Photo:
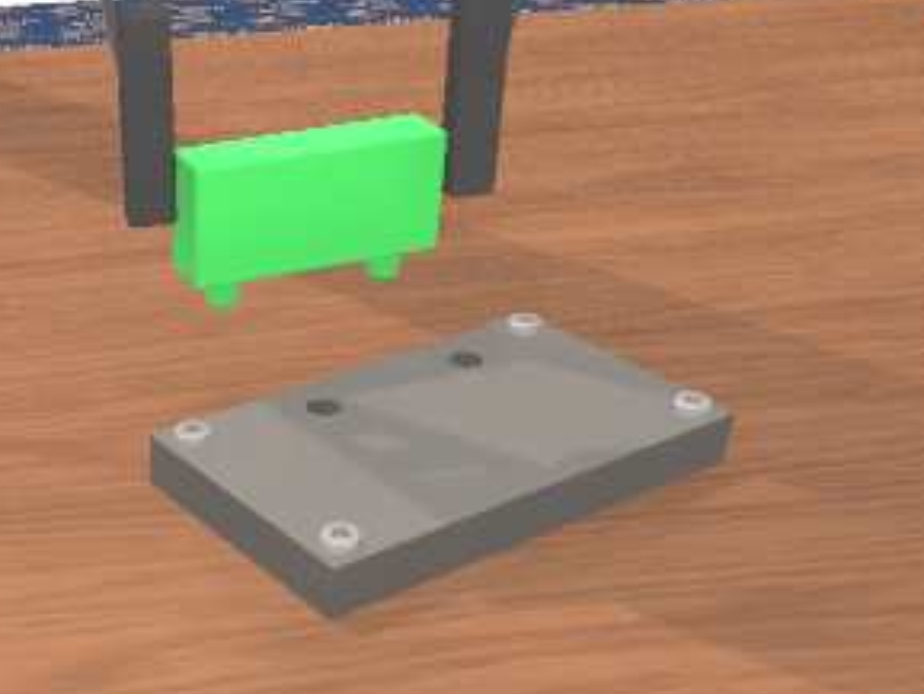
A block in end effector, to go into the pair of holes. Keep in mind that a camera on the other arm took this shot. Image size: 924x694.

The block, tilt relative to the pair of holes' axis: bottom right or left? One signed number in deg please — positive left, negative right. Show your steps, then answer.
Bottom at [302, 288]
20 mm back along its center line: [308, 187]
If it were straight, that would be at [308, 187]
The difference has a component of 0.0 px left
At about 5.27 px/mm, that's 0.0 / 5.27 = 0.0 mm
Its back end leans asin(0.0 / 20) = 0° that way
=> 0
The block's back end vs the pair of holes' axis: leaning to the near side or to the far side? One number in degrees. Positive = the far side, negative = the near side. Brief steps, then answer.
If it were straight, the block would be seen about 67° from end-on
It's seen about 67° from end-on
Its back end leans 67 - 67 = 0°
=> 0
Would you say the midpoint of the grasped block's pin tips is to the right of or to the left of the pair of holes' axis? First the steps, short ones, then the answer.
Bottom at [302, 288], pair of holes at [396, 382]
Gap along the axis ≈ 9.2 mm
Pushed straight in, it lands at [300, 332]
Its miss has a component of 99.5 px left
Scale that way ≈ 5.12 px/mm
Offset = 99.5 / 5.12 = 19.4 mm
=> Left
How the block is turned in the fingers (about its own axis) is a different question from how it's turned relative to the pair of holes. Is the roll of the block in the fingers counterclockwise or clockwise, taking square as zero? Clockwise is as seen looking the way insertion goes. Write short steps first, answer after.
Across its bottom, its midline runs from [207, 305] to [395, 272]
Square in the fingers, that would run from [201, 296] to [403, 280]
So it's rolled about 13° counterclockwise
=> Counterclockwise
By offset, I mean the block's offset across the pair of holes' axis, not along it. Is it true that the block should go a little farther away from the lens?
No
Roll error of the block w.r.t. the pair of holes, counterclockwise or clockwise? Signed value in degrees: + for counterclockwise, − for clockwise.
-12
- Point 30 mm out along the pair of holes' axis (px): [412, 227]
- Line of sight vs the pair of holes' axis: 64 deg
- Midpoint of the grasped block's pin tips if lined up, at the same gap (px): [401, 337]
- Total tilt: 0 deg
